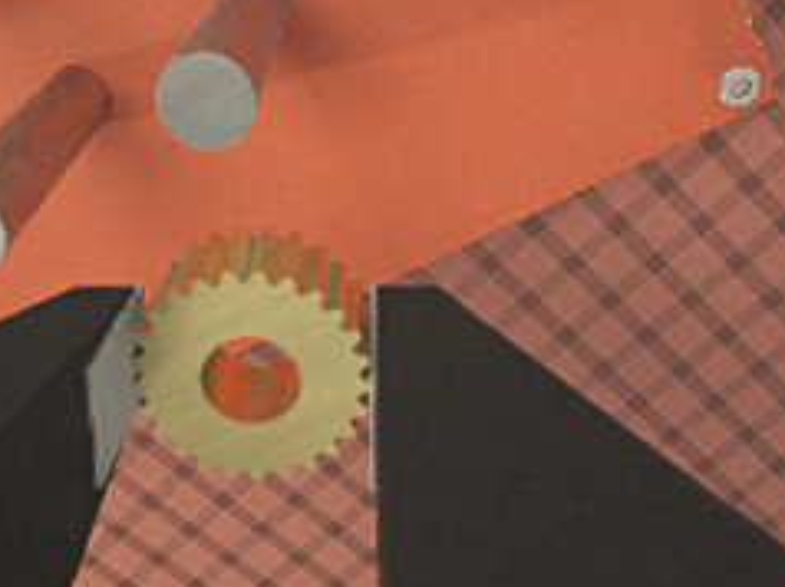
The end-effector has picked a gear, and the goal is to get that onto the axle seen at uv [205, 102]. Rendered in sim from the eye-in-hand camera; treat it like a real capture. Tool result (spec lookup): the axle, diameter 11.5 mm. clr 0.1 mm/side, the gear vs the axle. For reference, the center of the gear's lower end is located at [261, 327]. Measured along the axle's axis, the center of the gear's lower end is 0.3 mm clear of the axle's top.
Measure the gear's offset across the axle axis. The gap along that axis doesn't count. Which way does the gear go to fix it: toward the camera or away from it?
Toward the camera, 25.9 mm.
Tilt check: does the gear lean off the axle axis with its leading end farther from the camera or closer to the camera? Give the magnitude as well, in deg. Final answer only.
0 degrees
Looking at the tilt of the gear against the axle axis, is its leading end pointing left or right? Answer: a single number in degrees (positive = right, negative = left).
0
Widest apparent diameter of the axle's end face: 103 px
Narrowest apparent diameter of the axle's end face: 95 px
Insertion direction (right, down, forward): [0.00, -0.46, 0.89]
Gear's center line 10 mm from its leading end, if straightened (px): [254, 365]
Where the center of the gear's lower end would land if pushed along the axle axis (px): [262, 326]
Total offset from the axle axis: 29.5 mm
